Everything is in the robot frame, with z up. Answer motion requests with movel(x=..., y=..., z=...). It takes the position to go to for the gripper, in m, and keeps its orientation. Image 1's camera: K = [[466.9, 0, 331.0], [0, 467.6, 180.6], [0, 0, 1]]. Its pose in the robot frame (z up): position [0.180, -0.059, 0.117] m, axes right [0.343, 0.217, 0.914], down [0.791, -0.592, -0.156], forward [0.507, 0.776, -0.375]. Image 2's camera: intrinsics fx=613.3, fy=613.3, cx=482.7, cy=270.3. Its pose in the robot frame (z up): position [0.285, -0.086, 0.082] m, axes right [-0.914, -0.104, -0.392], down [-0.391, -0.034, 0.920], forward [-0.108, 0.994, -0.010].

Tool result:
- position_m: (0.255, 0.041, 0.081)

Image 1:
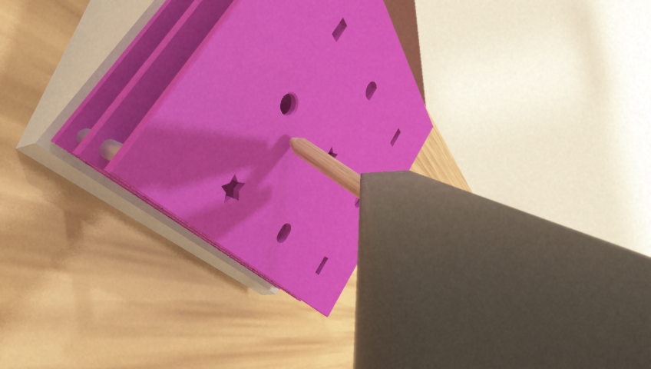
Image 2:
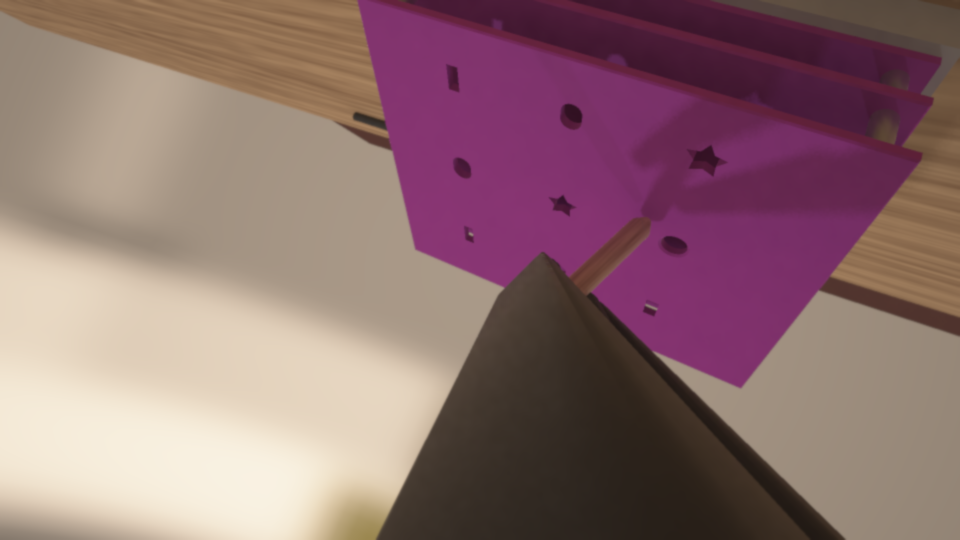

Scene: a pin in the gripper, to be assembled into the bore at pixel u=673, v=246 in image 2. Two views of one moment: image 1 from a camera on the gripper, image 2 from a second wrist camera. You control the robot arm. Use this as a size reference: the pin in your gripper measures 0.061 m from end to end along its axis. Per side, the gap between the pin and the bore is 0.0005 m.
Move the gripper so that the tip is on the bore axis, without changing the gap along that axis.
movel(x=0.245, y=0.044, z=0.085)
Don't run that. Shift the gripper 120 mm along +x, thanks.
movel(x=0.375, y=0.041, z=0.081)
